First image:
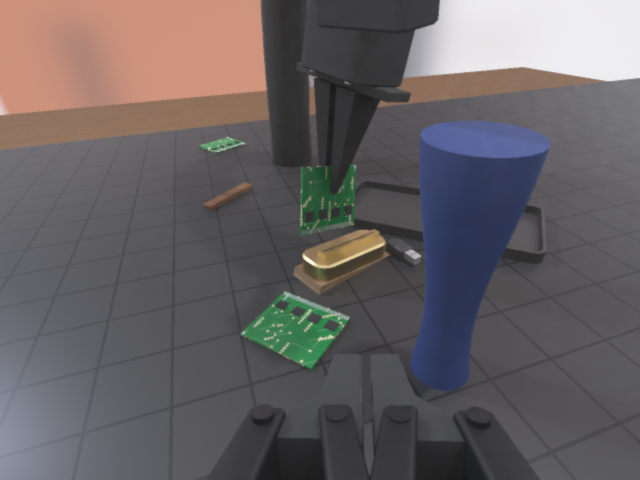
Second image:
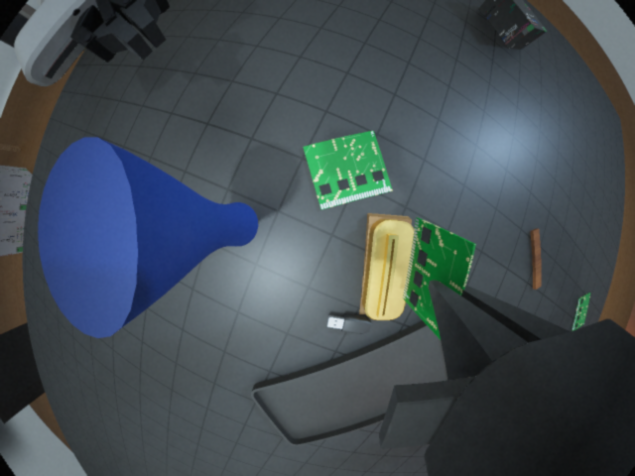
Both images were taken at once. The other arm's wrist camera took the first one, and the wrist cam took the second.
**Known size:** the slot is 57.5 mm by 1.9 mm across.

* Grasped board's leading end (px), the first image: (328, 229)
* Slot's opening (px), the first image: (350, 241)
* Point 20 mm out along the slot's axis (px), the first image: (352, 219)
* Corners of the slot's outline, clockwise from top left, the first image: (323, 250), (373, 231), (375, 232), (325, 251)
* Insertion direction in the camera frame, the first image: [-0.04, 0.88, 0.47]
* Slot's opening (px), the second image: (388, 279)
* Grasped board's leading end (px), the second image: (410, 260)
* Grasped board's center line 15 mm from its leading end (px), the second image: (422, 269)
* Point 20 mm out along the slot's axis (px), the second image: (398, 289)
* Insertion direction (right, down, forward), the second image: [-0.03, -0.20, 0.98]
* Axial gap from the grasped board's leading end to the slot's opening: 11.6 mm
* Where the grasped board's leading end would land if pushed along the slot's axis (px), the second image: (404, 256)
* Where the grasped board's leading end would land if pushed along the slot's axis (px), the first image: (327, 242)
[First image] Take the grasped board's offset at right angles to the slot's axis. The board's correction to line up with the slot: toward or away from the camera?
Away
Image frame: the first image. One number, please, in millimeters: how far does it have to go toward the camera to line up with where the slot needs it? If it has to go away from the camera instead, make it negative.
-5.2 mm
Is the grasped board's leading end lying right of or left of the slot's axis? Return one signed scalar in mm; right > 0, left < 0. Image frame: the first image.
-18.7
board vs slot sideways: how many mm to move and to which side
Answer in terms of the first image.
18.7 mm, right
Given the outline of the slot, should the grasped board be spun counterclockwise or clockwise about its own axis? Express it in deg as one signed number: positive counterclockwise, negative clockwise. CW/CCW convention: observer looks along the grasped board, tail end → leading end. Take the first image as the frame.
-3
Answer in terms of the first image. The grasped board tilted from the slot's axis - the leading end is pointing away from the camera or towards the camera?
Towards
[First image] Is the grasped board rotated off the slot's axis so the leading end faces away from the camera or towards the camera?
Towards
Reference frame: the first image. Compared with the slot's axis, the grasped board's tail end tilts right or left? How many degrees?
1° left
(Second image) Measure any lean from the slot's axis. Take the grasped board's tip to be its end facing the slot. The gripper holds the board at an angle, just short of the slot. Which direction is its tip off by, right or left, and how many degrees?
Left, 10 degrees
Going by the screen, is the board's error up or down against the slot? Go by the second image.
The error is up on the screen.
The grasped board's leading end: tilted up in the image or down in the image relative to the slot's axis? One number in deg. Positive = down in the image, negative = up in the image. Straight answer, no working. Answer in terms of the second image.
-8
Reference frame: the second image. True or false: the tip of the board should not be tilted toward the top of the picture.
True
